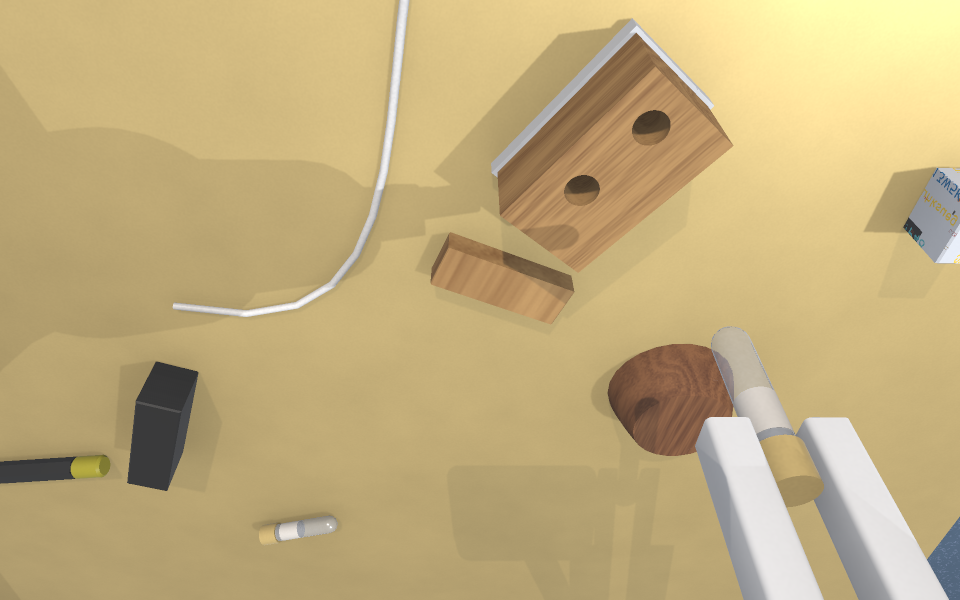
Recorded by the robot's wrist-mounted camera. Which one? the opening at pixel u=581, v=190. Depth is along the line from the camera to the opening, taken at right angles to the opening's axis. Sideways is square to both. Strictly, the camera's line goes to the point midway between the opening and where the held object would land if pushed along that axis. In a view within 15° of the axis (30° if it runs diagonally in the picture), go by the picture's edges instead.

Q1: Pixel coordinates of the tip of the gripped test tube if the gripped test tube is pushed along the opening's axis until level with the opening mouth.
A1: (678, 221)

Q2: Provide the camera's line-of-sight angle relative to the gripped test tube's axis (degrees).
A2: 48

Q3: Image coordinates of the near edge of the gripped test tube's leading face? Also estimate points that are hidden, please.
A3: (724, 326)

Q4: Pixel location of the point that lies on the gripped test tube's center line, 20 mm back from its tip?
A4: (756, 403)

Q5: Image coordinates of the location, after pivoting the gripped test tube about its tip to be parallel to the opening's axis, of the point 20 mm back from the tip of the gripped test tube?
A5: (756, 403)

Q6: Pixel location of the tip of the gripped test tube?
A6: (725, 332)

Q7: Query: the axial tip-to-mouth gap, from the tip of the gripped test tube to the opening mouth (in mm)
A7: 42.8

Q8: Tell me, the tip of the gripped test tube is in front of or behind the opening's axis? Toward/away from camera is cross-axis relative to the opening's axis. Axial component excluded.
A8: Behind
